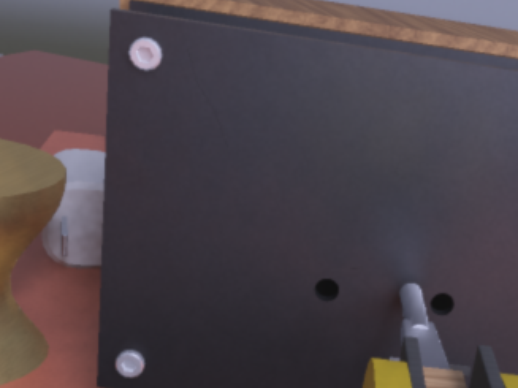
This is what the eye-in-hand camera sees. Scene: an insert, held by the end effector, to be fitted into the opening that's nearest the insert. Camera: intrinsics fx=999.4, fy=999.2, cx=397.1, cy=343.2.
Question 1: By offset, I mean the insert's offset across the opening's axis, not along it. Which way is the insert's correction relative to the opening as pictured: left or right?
Right

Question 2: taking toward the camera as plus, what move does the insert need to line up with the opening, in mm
-3.8 mm

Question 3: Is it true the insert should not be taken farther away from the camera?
No
